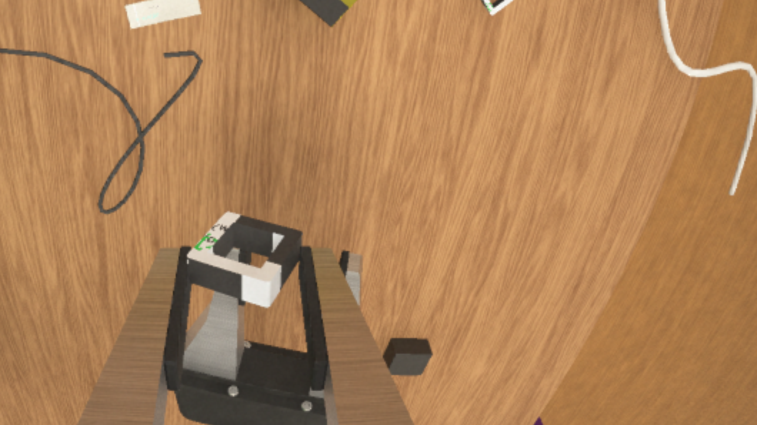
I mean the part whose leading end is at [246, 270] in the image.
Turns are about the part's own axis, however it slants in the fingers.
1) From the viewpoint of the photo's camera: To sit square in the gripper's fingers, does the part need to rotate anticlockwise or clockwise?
Anticlockwise
